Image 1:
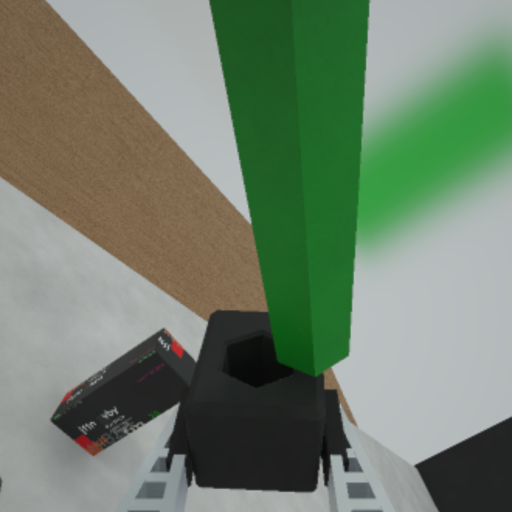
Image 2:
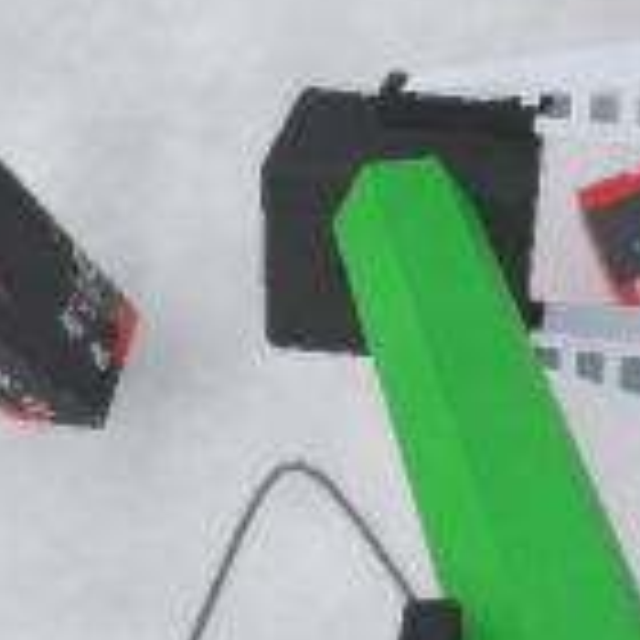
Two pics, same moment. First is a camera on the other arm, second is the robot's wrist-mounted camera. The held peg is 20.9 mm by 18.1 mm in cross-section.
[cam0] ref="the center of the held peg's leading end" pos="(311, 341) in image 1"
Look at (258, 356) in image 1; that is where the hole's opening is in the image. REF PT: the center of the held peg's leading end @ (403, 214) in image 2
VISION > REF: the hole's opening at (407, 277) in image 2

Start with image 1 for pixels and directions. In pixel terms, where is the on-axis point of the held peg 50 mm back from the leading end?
(301, 183)

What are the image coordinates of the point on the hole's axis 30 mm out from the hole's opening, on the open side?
(257, 257)

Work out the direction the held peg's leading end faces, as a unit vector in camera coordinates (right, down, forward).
[0.09, 0.58, 0.81]

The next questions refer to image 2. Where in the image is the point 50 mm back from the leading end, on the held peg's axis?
(482, 429)

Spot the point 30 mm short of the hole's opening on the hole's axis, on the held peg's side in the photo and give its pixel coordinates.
(381, 379)

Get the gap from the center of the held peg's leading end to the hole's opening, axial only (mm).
5.8 mm

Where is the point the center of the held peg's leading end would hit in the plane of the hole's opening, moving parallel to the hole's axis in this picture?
(408, 198)

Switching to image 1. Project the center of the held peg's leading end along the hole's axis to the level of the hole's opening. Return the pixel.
(310, 358)

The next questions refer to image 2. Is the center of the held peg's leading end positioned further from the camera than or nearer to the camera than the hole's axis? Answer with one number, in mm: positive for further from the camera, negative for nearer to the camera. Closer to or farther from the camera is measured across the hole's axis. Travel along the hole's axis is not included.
-13.3

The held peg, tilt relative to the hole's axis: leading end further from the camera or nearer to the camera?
Nearer

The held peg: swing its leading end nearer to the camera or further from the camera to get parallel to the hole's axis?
Further

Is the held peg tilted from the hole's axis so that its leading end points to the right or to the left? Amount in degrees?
Left, 19°

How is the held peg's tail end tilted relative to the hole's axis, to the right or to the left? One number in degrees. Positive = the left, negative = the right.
-19
